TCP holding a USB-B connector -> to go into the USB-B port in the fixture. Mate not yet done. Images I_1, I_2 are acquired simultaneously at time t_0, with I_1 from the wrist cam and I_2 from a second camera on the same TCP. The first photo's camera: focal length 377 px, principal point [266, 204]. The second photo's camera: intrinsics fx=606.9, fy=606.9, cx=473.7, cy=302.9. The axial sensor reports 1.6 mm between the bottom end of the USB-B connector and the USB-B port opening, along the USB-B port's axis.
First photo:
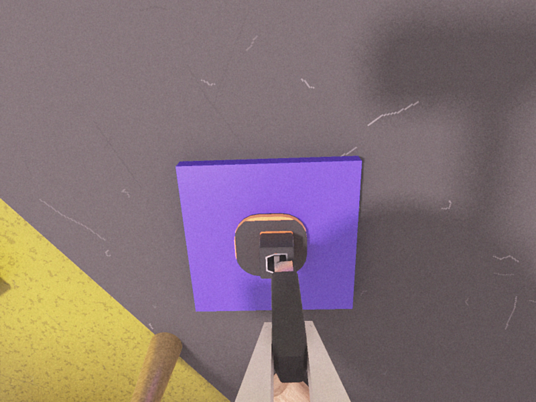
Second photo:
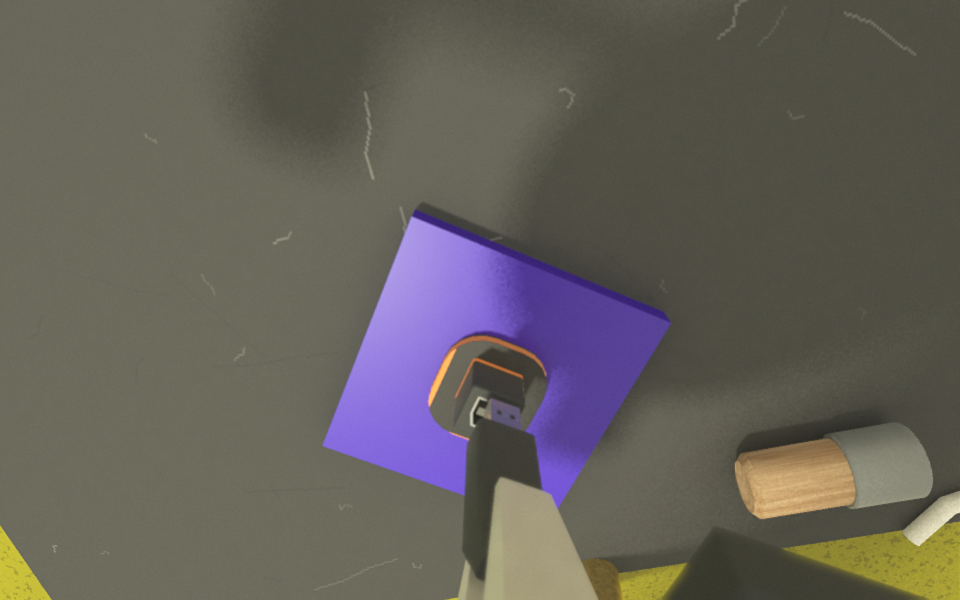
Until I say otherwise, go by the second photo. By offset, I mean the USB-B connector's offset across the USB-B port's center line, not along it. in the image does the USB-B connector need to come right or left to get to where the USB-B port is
left
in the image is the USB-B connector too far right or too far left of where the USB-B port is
too far right
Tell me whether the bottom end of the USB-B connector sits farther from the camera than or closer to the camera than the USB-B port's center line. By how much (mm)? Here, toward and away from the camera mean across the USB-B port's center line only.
Closer, 1.8 mm
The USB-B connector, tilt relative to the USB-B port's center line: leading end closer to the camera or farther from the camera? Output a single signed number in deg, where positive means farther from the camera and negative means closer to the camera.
1
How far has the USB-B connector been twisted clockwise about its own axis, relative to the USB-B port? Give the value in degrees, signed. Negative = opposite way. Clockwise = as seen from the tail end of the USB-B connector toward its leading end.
-1
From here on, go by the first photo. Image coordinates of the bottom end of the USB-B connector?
[283, 269]
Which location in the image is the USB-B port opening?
[276, 263]
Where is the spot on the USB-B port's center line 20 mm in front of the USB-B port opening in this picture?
[277, 293]
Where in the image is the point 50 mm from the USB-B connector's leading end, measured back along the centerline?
[290, 364]
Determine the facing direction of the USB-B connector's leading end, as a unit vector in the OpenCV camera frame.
[0.00, -0.40, 0.92]
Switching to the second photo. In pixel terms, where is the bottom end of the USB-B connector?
[499, 414]
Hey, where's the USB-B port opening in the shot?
[488, 416]
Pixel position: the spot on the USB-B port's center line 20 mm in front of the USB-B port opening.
[488, 465]
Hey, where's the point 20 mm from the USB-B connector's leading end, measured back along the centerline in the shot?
[501, 462]
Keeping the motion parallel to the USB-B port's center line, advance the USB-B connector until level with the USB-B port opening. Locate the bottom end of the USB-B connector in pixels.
[499, 410]
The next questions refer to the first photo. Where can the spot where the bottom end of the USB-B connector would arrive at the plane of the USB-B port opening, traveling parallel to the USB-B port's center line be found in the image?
[283, 267]
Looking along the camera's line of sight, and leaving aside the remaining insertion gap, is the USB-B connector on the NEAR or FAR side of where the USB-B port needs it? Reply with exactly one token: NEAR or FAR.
FAR
